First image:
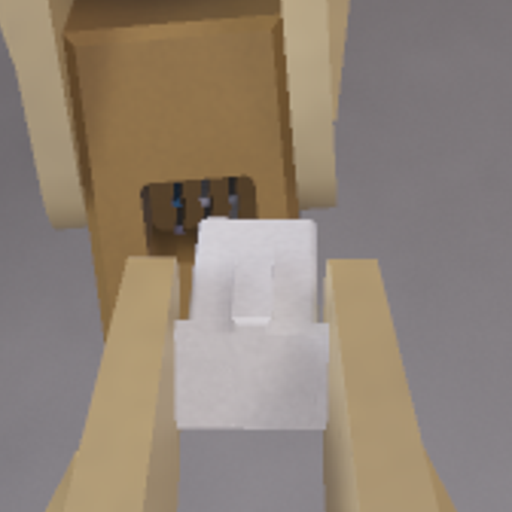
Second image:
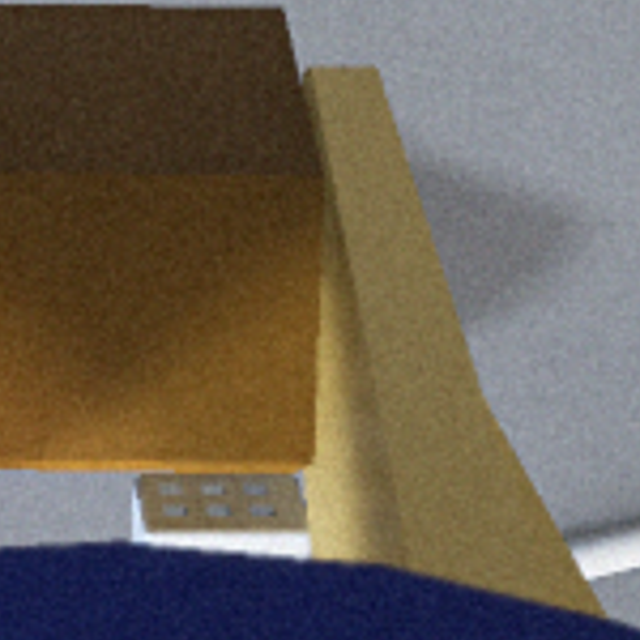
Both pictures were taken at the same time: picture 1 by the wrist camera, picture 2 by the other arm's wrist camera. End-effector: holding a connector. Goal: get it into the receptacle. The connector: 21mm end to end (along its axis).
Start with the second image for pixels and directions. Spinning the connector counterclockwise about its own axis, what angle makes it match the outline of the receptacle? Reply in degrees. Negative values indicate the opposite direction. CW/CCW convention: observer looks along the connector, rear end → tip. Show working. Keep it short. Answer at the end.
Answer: Across its tip, its midline runs from [138, 500] to [306, 500]
Matched to the receptacle, that would run from [138, 496] to [307, 503]
So it's rolled about 5° clockwise
Answer: 5

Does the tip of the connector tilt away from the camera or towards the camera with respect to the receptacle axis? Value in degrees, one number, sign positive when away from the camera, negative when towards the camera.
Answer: -2

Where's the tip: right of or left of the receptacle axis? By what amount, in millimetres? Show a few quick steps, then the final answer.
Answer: Tip at [222, 500], receptacle at [137, 347]
Gap along the axis ≈ 9.4 mm
Pushed straight in, it lands at [226, 348]
Its miss has a component of 89.1 px right
Scale that way ≈ 17.64 px/mm
Offset = 89.1 / 17.64 = 5.1 mm
Answer: 5.1 mm right
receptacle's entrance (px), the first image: [201, 221]
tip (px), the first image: [257, 258]
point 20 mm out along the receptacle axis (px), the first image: [194, 315]
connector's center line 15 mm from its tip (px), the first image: [253, 342]
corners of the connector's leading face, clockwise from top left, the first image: [199, 216], [316, 218], [314, 298], [200, 297]
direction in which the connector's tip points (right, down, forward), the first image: [0.03, -0.45, 0.89]
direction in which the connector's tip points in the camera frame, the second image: [0.03, -0.95, -0.32]
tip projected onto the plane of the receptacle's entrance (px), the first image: [257, 217]
